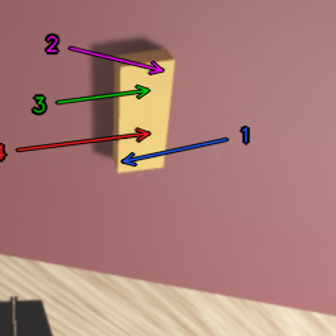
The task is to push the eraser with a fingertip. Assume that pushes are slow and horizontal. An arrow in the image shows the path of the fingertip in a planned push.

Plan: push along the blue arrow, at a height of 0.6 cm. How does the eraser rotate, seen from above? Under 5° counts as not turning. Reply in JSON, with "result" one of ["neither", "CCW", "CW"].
{"result": "CW"}

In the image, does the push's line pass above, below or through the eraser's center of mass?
Below it

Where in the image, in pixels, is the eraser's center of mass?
(140, 114)

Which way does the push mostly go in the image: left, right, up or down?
left

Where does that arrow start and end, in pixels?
From (226, 139) to (123, 161)
